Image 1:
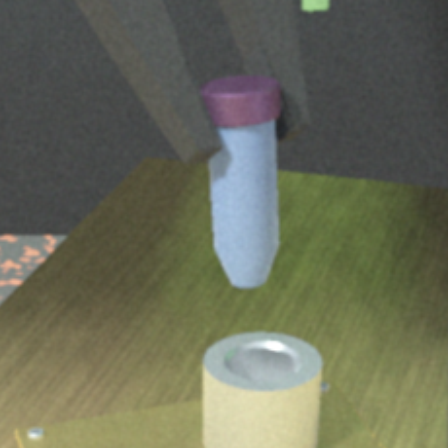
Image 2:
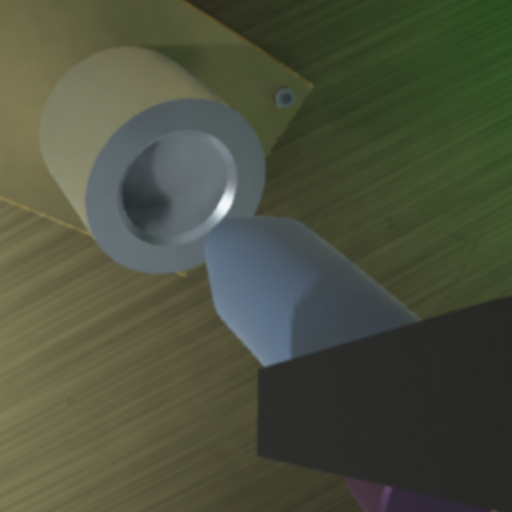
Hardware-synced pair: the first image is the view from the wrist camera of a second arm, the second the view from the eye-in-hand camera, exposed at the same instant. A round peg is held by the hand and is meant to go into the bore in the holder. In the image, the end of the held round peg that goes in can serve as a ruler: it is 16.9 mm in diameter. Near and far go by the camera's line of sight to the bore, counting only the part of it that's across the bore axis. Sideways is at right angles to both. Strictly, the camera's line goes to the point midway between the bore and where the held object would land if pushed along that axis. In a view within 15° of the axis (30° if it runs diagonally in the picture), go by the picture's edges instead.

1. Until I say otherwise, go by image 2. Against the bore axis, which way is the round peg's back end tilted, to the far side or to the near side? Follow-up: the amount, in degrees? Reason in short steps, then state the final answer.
Tip at (233, 245)
20 mm back along its center line: (307, 313)
If it were straight, that would be at (302, 328)
The difference has a component of 7.1 px to the near side
At about 5.47 px/mm, that's 7.1 / 5.47 = 1.3 mm
Its back end leans asin(1.3 / 20) = 4° that way, so its tip points to the far side
Final answer: near side, 4°
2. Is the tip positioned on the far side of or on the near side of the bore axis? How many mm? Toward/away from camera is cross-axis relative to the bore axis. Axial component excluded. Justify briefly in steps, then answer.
Image 2: tip at (233, 245), bore at (178, 190)
Image 1: tip at (248, 280), bore at (262, 360)
Let g be the gap along the axis, d the offset away from image 2's camera, and s the offset to the right in image 2
s ≈ 0.8 mm
In image 2 it looks 10.8 mm out along the axis: 0.59 g + 0.81 d = 10.8
In image 1 it looks 21.2 mm out along the axis: 0.87 g + 0.02 d + 0.5 s = 21.2
Solving: g = 24.0 mm, d = -4.2 mm
Final answer: near side, 4.2 mm
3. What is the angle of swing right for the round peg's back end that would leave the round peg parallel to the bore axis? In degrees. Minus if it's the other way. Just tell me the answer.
-5
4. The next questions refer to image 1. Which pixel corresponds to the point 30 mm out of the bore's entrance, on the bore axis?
(265, 262)
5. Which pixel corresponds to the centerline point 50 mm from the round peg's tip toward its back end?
(239, 91)
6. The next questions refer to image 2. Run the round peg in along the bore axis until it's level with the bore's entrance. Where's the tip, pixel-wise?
(167, 170)
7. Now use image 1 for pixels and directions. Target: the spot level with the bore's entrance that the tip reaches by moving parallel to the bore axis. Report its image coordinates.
(246, 359)
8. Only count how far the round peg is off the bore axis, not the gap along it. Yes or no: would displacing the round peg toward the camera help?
Yes
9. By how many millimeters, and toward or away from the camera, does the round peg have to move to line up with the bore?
0.7 mm toward the camera.
